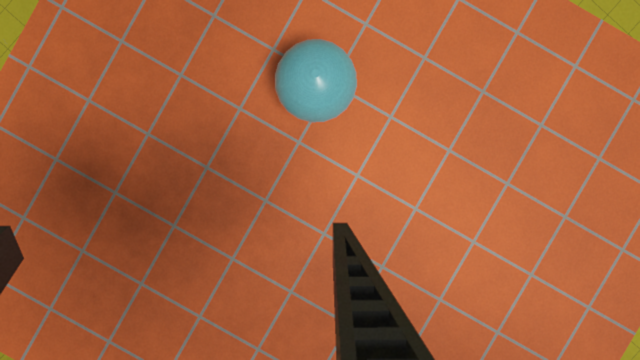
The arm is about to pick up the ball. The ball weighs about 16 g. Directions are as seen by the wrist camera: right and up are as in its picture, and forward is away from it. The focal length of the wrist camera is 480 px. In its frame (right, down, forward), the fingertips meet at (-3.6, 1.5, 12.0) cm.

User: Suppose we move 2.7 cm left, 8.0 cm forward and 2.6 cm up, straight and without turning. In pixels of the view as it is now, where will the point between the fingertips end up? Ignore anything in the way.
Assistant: (169, 153)

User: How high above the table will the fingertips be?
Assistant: 3.8 cm

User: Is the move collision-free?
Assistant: Yes.
